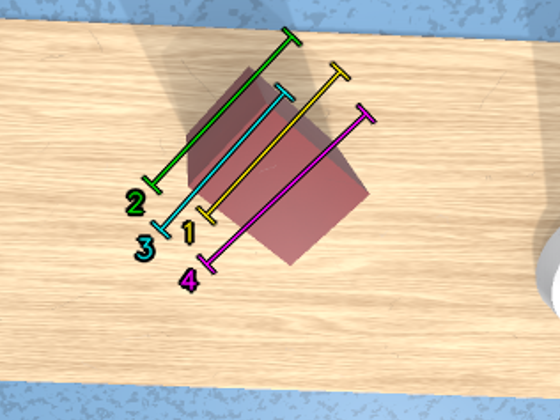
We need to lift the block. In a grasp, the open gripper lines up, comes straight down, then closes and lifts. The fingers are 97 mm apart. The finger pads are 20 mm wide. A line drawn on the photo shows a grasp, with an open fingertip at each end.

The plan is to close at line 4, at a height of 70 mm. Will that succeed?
No
